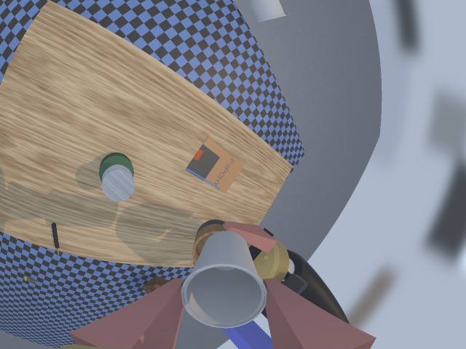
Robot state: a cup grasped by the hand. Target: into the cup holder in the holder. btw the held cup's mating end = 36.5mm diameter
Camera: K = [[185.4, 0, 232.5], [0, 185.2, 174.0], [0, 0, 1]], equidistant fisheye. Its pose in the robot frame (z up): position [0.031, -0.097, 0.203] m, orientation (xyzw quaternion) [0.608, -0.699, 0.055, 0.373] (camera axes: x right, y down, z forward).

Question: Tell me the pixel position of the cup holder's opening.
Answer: (216, 254)
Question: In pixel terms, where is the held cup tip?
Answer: (225, 251)
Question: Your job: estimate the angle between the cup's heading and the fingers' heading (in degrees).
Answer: 0 degrees
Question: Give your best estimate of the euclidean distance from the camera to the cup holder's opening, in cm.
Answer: 17.9 cm
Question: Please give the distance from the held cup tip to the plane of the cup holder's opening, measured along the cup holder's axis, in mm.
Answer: 21.9 mm
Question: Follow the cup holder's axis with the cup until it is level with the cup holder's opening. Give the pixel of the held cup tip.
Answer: (224, 242)
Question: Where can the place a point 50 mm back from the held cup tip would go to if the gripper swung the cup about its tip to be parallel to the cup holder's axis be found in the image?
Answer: (233, 283)
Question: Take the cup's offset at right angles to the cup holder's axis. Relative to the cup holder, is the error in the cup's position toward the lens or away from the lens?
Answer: Toward the lens
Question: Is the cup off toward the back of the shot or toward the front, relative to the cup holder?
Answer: Toward the front
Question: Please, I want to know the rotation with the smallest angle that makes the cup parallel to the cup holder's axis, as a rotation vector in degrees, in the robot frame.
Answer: [5, -1, -2]
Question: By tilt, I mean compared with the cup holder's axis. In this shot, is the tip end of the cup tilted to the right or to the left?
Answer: It's tilted to the right.
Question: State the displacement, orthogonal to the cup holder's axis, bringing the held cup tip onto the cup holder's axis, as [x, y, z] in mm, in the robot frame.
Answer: [-9.7, 8.9, 1.0]
